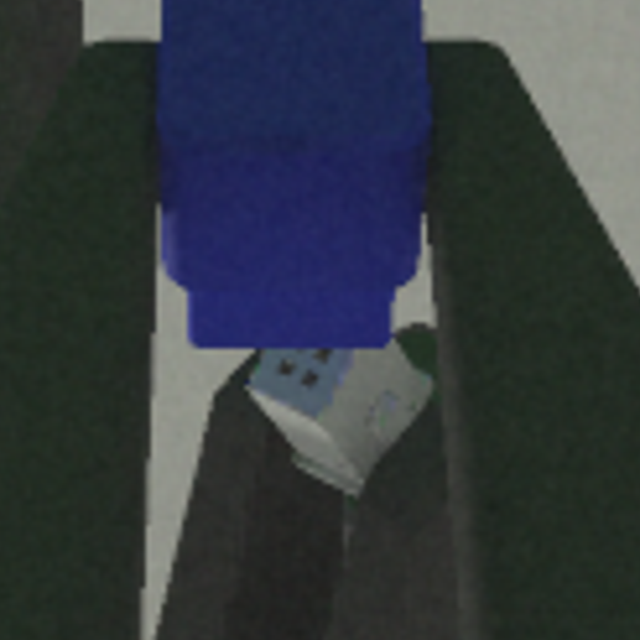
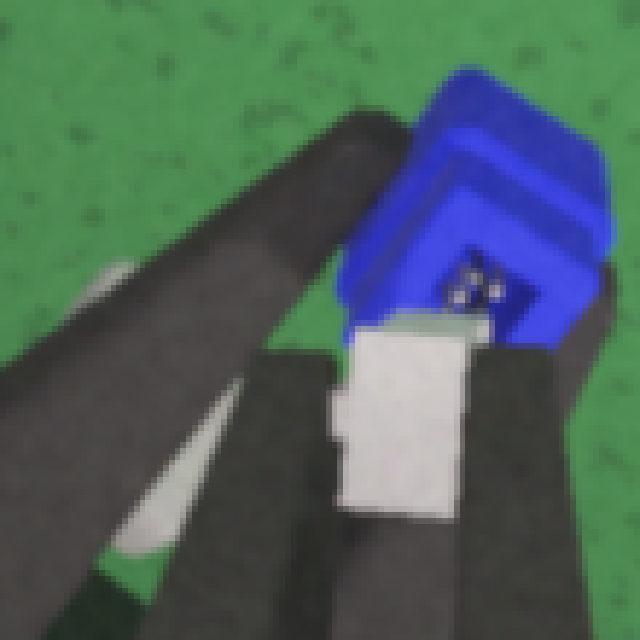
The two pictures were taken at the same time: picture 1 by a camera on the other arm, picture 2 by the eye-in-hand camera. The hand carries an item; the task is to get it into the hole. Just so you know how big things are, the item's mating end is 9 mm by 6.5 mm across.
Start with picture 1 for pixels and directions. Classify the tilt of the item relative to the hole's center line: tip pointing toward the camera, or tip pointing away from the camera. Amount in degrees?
toward, 15°
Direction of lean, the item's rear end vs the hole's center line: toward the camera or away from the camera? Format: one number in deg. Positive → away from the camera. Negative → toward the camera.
15
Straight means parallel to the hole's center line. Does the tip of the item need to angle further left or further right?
Further right
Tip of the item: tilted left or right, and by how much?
Left by 15°
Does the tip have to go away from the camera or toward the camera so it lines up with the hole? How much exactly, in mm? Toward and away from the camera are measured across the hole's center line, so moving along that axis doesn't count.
away, 0.6 mm
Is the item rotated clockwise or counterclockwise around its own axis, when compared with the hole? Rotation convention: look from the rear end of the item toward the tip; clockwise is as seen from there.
counterclockwise
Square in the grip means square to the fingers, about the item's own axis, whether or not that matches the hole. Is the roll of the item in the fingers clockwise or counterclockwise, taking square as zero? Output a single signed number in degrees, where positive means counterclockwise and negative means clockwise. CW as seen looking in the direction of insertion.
-6
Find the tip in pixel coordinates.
(311, 348)
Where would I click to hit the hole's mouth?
(288, 253)
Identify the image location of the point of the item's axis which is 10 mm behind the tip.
(342, 392)
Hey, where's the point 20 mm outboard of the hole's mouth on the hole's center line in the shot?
(284, 413)
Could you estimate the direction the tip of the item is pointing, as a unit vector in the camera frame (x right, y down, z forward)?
[-0.26, -0.54, -0.80]
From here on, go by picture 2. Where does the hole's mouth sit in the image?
(470, 313)
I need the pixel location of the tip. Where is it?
(439, 377)
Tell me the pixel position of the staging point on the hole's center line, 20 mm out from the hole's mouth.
(460, 457)
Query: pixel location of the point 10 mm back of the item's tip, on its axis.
(421, 401)
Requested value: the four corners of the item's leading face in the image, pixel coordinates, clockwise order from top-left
(399, 309), (489, 317), (480, 447), (390, 438)
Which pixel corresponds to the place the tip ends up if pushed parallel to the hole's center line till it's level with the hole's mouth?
(446, 307)
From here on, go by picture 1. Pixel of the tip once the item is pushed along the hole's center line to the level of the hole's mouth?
(313, 260)
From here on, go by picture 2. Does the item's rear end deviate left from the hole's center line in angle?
yes
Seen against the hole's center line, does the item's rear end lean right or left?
left
